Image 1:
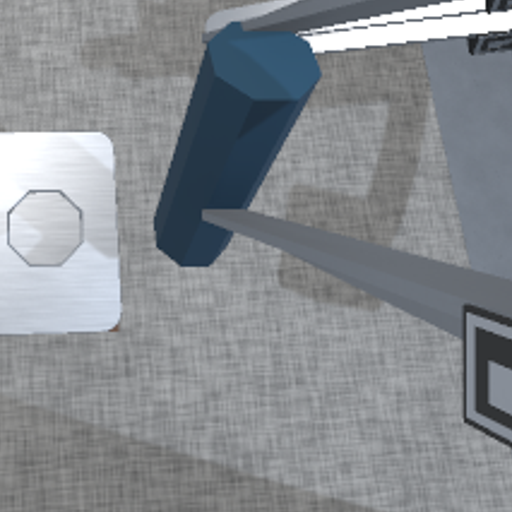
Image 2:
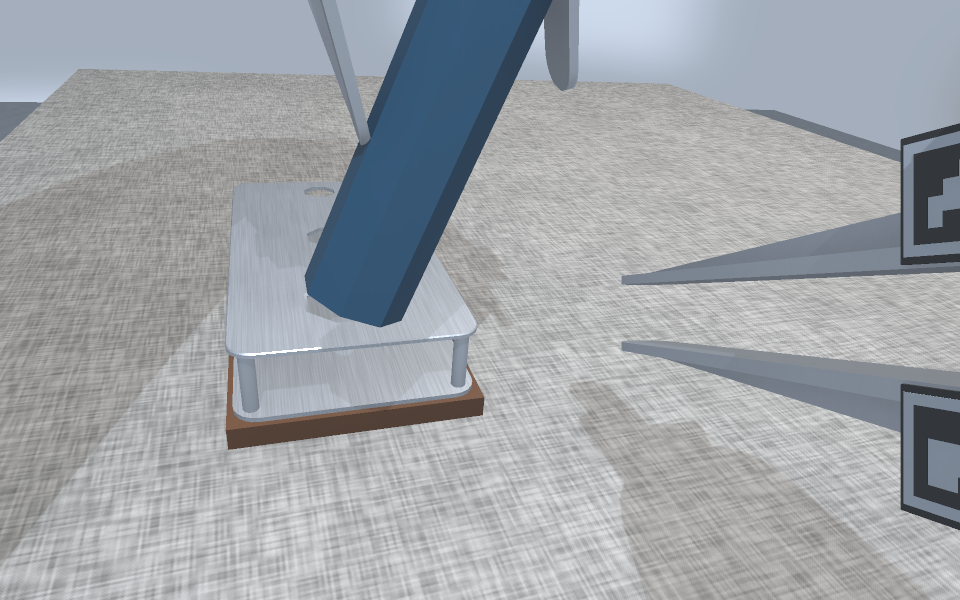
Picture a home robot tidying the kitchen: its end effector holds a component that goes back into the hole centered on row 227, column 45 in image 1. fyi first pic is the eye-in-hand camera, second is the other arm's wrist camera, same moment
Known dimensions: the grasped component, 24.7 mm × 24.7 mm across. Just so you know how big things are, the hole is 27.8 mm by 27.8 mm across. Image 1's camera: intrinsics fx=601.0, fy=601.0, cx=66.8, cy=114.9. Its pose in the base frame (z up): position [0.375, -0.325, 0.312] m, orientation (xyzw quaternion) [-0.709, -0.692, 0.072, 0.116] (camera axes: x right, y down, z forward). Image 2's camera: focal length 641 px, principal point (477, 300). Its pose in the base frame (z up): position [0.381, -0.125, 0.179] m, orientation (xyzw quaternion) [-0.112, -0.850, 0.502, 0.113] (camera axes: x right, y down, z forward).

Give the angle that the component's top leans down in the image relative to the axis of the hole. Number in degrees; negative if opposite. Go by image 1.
-22

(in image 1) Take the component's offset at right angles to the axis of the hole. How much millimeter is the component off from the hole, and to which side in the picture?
50.1 mm to the right

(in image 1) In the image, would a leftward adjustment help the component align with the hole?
Yes

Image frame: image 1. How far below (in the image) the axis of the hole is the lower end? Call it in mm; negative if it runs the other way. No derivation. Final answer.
+4.0

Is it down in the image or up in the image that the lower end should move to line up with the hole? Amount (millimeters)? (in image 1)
up, 4.0 mm
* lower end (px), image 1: (189, 233)
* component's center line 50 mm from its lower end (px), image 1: (223, 153)
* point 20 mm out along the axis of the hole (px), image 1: (46, 222)
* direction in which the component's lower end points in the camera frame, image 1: [-0.03, 0.61, 0.79]
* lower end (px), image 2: (353, 298)
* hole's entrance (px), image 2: (349, 299)
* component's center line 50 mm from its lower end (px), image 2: (434, 113)
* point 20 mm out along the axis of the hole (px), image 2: (349, 245)
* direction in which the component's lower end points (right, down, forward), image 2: [-0.43, 0.85, 0.31]
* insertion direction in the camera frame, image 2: [-0.08, 0.88, 0.47]
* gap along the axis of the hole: 27.4 mm
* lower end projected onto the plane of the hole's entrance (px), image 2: (354, 386)
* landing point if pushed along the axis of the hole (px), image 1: (172, 238)

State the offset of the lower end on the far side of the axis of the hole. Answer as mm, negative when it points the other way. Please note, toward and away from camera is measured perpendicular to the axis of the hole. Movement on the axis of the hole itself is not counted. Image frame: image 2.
-50.3

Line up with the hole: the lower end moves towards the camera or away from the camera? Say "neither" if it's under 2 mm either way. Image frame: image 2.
away
